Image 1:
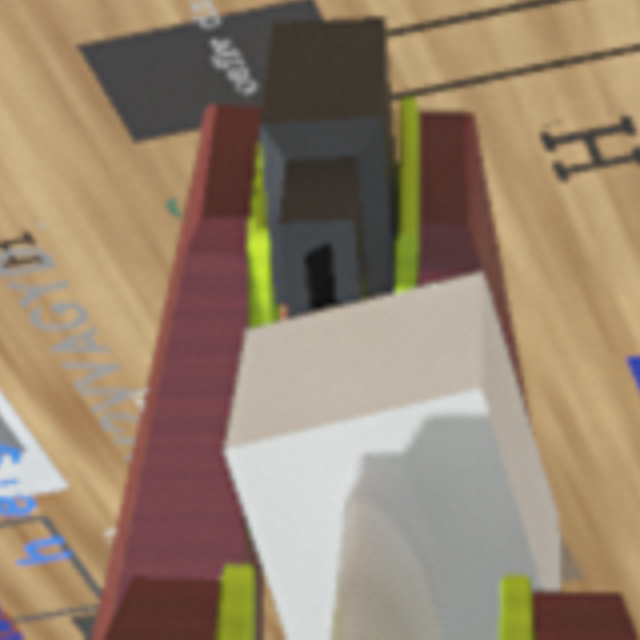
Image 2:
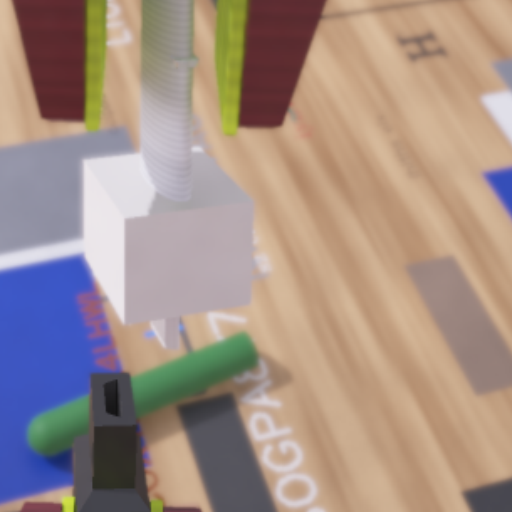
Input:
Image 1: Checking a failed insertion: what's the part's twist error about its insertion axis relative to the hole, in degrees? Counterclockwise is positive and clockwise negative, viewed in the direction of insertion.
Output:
12°

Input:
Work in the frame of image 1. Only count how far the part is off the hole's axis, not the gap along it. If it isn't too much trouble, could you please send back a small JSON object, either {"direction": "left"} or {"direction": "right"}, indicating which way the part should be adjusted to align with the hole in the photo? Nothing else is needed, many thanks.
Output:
{"direction": "left"}

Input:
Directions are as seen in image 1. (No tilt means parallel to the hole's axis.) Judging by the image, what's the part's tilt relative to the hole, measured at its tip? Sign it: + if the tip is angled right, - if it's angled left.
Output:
2°

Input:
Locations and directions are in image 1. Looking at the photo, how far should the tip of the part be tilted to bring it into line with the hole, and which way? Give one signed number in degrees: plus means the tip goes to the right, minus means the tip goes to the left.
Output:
-2°
